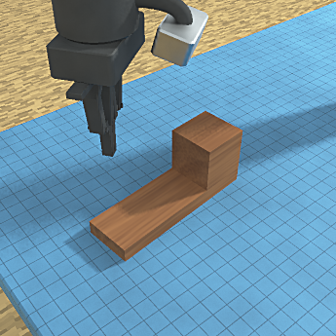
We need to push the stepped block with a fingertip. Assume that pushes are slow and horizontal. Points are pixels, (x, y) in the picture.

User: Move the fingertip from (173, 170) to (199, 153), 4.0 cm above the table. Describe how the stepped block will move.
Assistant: It slides along with almost no turn.
